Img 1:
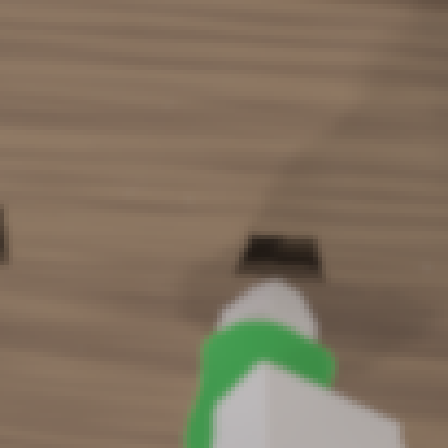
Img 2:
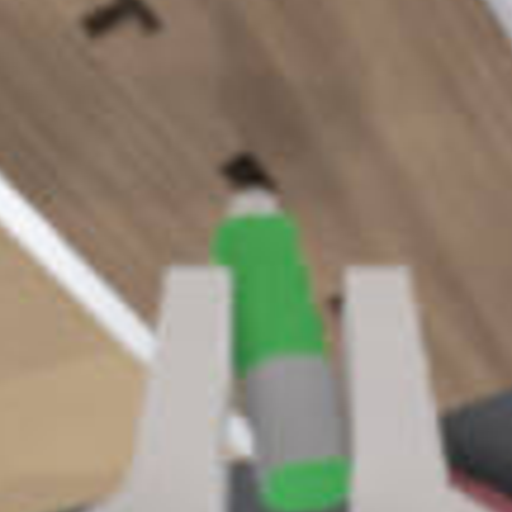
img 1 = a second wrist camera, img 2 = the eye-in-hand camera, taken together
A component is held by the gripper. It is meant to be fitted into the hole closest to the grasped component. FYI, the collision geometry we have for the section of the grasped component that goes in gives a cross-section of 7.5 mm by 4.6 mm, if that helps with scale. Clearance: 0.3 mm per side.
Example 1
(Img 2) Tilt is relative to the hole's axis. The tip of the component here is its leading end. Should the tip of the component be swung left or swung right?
It should be swung right.

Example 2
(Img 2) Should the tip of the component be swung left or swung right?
It should be swung right.

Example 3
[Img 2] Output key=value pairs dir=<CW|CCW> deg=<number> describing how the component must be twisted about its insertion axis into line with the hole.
dir=CCW deg=37.1

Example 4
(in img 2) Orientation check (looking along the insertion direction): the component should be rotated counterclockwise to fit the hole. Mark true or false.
True

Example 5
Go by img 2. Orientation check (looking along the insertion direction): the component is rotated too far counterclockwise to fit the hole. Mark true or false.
False
